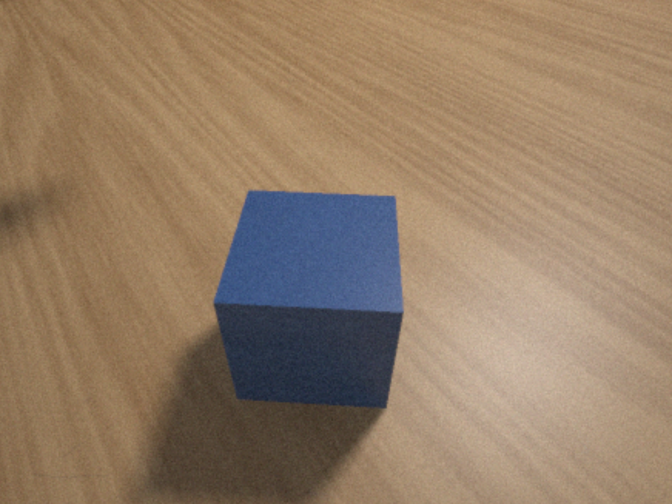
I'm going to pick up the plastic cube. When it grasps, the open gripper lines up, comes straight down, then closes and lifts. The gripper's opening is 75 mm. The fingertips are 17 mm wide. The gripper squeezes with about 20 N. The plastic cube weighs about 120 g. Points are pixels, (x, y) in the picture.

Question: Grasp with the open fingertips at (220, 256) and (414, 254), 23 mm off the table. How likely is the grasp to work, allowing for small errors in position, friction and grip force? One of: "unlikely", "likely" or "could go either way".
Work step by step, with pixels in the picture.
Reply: Way in: clear.
The fingers overlap it by 28 mm from their tips.
Width at the pads: 51 mm
Once gripped, the pads press on it head-on.
Weight: about 120 g
Center of mass: (316, 297), 23 mm horizontally from the middle of where it's gripped
The pads can hold that.
Answer: likely
